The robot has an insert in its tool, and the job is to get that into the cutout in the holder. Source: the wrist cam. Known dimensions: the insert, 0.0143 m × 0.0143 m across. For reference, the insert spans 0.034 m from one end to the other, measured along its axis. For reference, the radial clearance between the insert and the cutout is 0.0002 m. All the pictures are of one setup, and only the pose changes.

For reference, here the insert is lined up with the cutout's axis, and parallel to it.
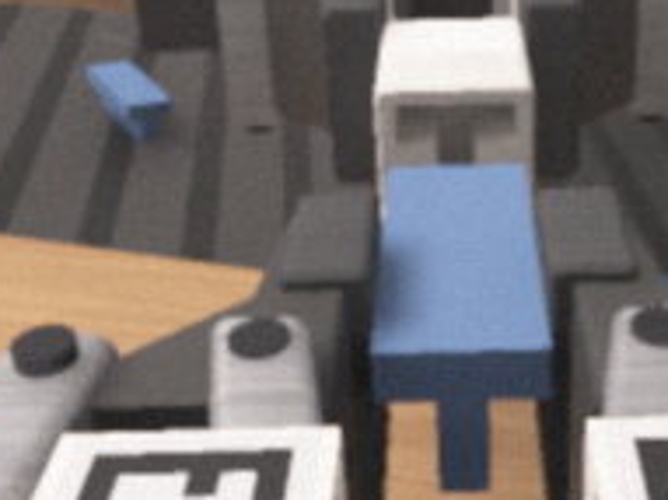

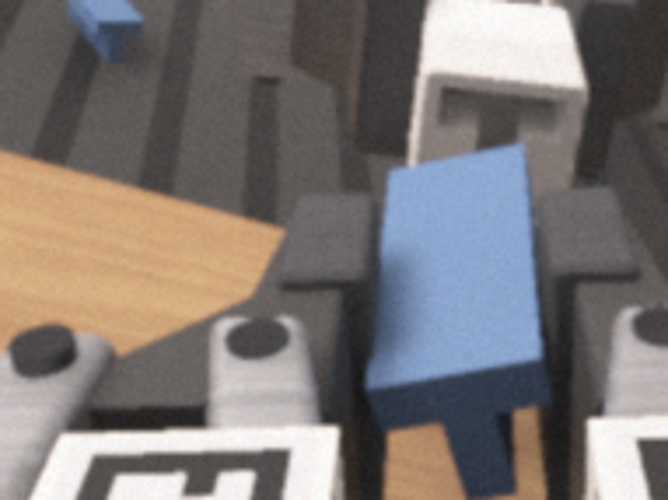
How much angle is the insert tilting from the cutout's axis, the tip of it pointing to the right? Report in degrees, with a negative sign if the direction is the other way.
1

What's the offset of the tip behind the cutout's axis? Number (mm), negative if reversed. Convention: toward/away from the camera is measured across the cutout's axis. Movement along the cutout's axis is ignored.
1.2

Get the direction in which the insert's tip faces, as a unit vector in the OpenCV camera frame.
[0.00, -0.49, 0.87]

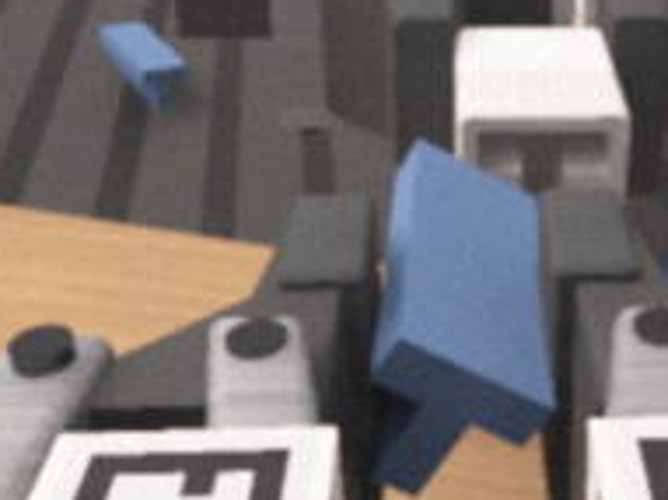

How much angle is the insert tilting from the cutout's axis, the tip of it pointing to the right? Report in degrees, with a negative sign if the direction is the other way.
2

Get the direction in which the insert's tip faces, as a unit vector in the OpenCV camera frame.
[0.01, -0.46, 0.89]

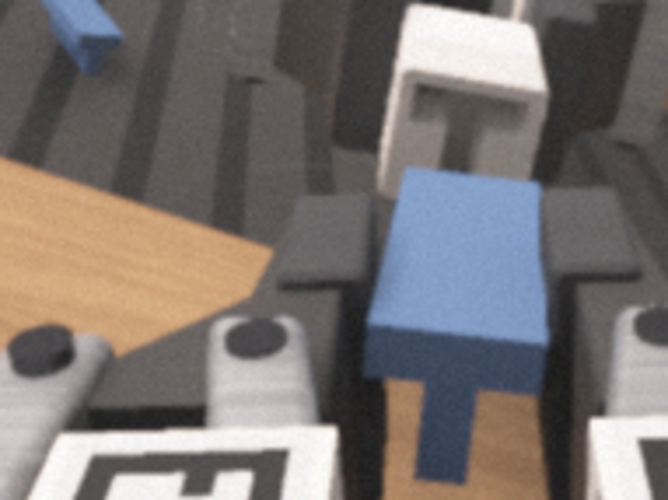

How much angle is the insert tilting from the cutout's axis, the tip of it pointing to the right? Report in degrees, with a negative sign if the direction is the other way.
3

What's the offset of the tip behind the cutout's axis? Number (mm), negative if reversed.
0.0

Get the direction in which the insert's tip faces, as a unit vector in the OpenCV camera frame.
[0.04, -0.34, 0.94]

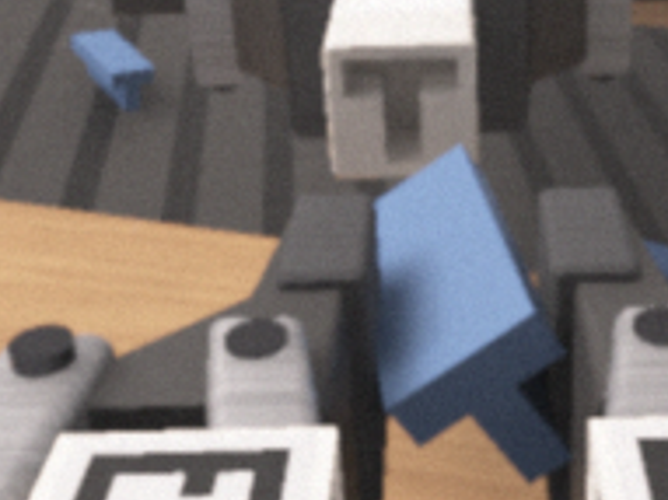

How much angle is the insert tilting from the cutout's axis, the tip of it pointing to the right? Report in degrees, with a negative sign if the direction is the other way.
-9

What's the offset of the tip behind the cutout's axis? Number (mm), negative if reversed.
2.3

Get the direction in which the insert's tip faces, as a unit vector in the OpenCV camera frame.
[-0.17, -0.39, 0.90]

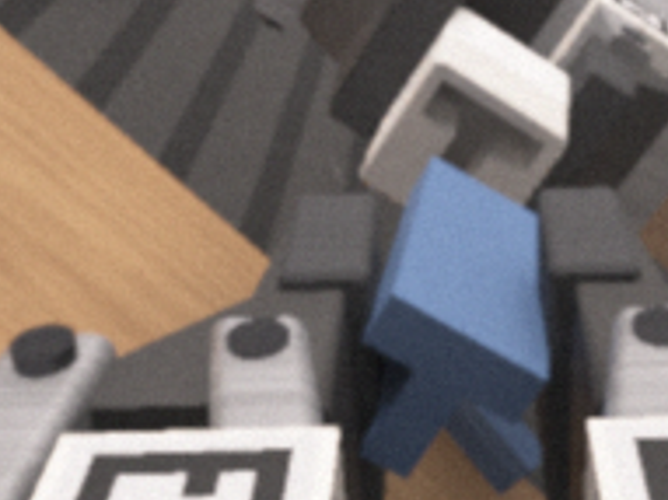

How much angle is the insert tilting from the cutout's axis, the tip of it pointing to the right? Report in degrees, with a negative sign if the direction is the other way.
-1

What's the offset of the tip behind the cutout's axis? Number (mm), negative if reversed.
3.2

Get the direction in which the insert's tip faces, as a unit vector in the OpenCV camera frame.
[0.07, -0.31, 0.95]

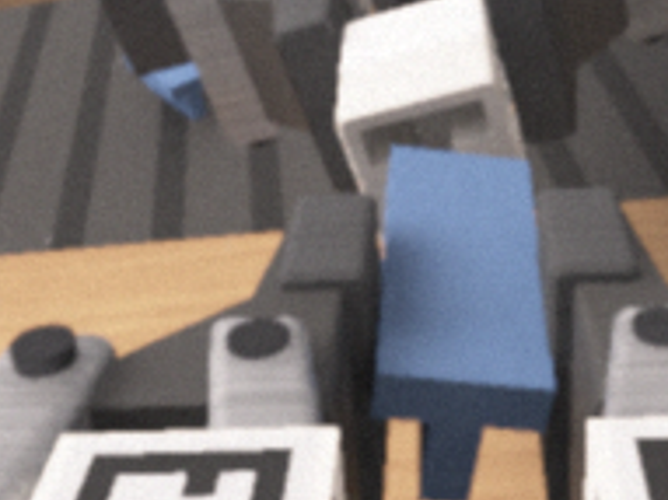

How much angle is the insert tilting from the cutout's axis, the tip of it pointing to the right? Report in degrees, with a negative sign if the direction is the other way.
2

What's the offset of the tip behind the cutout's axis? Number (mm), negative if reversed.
-1.5

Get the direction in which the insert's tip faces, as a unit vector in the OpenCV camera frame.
[-0.02, -0.53, 0.85]

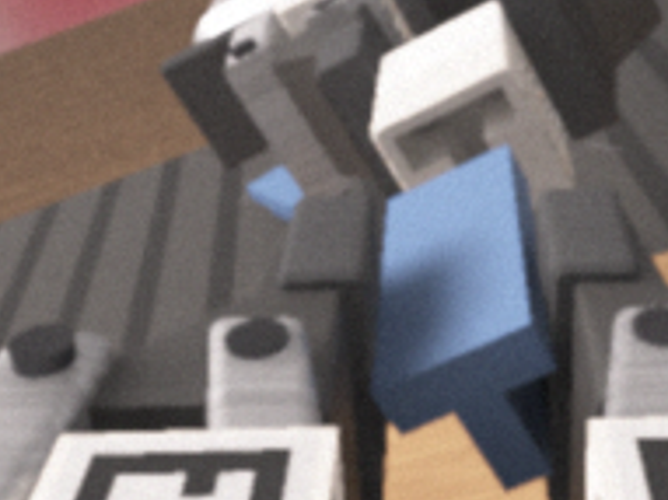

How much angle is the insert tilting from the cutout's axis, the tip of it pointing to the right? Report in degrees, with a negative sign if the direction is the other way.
0

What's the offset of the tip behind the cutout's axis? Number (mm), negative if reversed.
0.1

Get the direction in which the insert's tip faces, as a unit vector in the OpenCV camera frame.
[-0.02, -0.41, 0.91]
